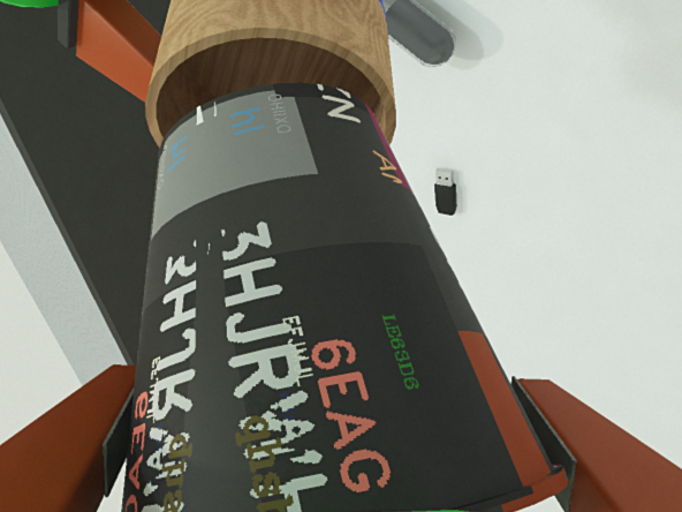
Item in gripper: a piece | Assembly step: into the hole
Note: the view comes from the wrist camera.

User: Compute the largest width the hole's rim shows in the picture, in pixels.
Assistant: 230

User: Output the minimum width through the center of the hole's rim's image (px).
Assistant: 154

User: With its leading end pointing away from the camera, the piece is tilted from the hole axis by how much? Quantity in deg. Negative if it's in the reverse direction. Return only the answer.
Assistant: -8

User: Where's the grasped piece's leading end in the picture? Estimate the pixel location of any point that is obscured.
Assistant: [270, 151]

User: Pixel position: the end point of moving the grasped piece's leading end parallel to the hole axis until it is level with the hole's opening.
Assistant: [271, 130]

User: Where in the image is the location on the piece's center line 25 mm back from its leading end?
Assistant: [288, 250]

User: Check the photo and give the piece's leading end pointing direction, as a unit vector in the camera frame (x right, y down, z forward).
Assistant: [-0.18, -0.88, 0.43]

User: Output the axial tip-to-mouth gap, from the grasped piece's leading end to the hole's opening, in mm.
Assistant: 6.7

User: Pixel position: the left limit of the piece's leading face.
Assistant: [159, 164]

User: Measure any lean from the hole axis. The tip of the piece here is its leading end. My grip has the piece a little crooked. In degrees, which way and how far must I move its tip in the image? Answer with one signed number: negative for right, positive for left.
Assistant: -13°

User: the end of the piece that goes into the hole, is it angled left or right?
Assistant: left

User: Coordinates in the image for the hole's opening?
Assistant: [271, 129]
